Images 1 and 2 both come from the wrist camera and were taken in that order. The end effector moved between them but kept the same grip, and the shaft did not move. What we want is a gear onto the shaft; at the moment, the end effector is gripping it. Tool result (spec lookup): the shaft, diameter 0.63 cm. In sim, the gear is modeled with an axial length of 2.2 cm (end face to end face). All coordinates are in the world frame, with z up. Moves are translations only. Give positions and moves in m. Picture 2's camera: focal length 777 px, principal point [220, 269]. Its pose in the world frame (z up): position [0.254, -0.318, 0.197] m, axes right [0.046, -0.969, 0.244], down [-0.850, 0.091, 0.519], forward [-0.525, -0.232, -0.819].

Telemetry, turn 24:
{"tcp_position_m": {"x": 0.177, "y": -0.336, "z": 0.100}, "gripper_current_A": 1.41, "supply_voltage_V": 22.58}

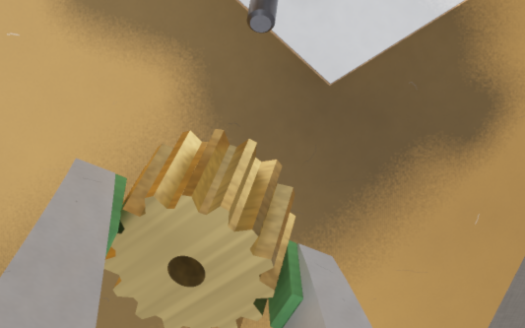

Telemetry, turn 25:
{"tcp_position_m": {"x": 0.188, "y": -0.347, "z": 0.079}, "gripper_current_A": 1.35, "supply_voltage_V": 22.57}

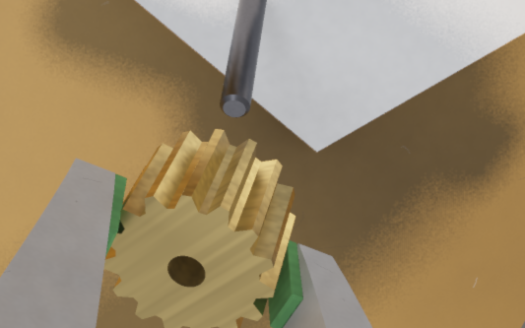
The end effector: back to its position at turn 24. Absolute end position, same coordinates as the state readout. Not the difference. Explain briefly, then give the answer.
Now at {"x": 0.188, "y": -0.347, "z": 0.079}
Move by {"x": -0.011, "y": 0.011, "z": 0.021}
x: 0.188 - 0.011 = 0.177
y: -0.347 + 0.011 = -0.336
z: 0.079 + 0.021 = 0.100
Final answer: {"x": 0.177, "y": -0.336, "z": 0.100}
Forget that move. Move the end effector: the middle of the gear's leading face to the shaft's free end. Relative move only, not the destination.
{"x": 0.010, "y": -0.008, "z": -0.020}
